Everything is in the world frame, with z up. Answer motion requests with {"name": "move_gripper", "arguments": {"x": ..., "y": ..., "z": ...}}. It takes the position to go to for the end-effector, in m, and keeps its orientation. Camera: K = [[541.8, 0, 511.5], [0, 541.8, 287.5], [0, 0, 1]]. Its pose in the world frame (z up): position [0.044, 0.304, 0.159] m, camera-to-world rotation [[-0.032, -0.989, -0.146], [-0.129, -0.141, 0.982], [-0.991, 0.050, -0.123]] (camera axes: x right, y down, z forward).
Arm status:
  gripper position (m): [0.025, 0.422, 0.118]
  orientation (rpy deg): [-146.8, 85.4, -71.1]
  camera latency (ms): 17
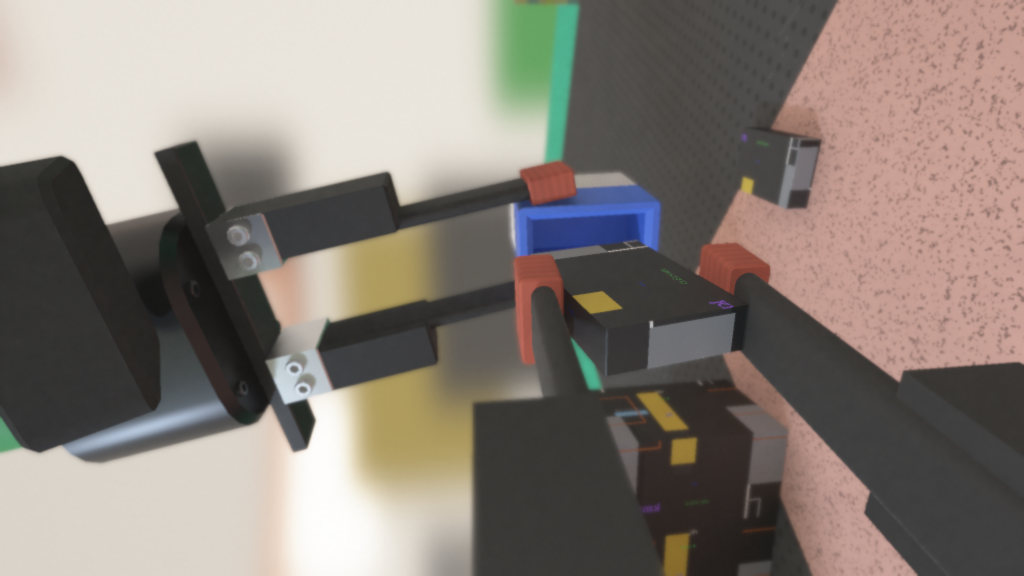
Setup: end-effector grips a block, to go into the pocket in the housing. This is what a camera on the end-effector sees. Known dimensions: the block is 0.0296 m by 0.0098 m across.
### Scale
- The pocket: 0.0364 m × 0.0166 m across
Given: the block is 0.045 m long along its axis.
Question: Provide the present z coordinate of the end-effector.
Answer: 0.118 m

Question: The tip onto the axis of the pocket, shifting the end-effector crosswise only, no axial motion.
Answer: {"name": "move_gripper", "arguments": {"x": 0.020, "y": 0.423, "z": 0.110}}

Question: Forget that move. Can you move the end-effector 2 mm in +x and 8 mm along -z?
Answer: {"name": "move_gripper", "arguments": {"x": 0.027, "y": 0.422, "z": 0.110}}
